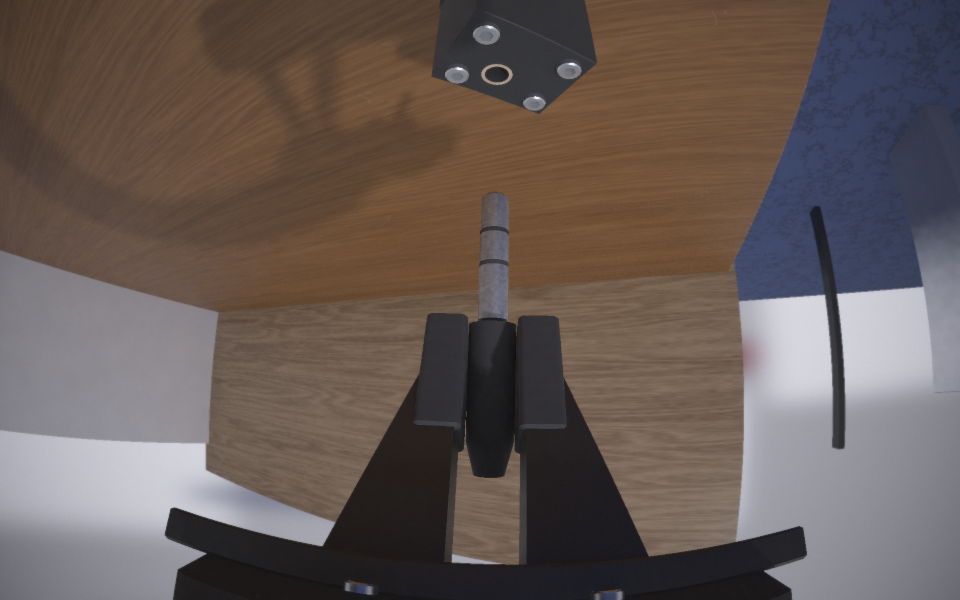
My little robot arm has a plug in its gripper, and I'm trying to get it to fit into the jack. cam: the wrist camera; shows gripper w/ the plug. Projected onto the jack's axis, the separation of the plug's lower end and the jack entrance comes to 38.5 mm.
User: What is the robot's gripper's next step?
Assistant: It's lined up and straight, so push it straight in.
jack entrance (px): (496, 74)
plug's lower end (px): (495, 195)
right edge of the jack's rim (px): (509, 74)
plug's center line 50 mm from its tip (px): (490, 420)
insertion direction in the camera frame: [0.03, -0.97, 0.22]
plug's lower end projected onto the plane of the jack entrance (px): (496, 74)
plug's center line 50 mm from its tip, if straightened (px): (489, 420)
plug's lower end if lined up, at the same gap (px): (495, 195)
